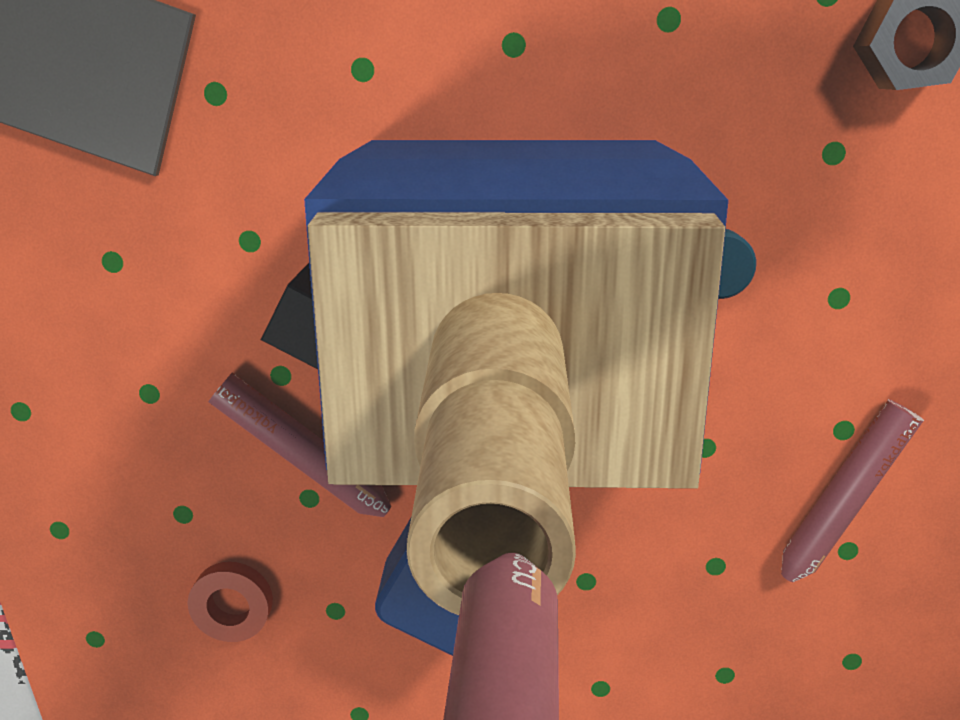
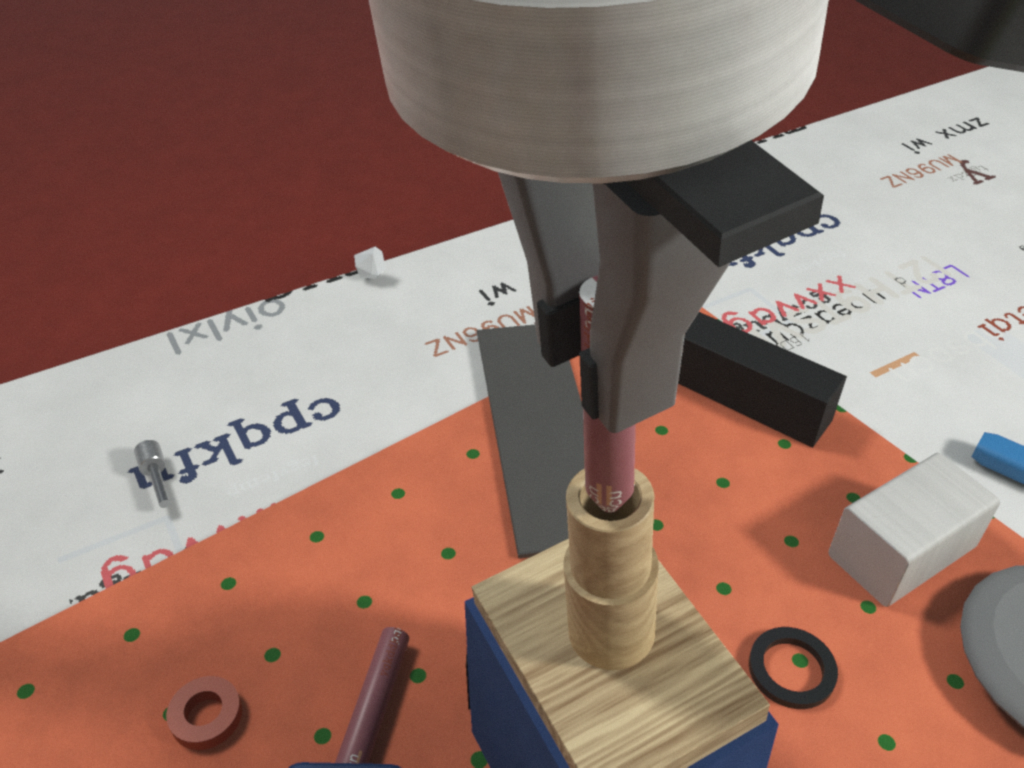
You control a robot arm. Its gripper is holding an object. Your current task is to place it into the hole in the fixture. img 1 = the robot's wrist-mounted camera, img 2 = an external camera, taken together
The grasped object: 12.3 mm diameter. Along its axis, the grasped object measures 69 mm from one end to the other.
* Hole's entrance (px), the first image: (490, 554)
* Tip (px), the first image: (512, 567)
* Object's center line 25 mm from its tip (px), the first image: (502, 697)
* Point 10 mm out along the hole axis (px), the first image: (489, 601)
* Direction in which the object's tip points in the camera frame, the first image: [0.08, -0.36, 0.93]
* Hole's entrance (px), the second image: (610, 495)
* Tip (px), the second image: (609, 505)
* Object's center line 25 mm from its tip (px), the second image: (609, 438)
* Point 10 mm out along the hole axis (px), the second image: (609, 471)
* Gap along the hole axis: 0.03 cm
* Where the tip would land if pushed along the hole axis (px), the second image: (609, 505)
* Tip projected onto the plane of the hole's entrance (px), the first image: (512, 566)
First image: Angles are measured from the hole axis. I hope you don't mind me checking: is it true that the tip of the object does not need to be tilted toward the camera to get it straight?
No
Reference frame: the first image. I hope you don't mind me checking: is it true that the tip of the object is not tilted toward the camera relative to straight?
Yes
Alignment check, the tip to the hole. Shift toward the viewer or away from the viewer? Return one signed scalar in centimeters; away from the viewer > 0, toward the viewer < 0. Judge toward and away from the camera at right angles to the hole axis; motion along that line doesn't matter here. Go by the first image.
-0.19
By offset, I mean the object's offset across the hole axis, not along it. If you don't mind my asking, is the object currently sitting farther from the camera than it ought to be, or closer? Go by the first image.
farther
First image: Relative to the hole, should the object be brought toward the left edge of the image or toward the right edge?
It should be brought toward the left edge.
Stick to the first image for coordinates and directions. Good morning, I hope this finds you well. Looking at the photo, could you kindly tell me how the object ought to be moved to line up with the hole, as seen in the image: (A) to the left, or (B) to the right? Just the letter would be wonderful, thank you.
A
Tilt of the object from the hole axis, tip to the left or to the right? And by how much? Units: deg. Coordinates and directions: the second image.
Left, 0.3°
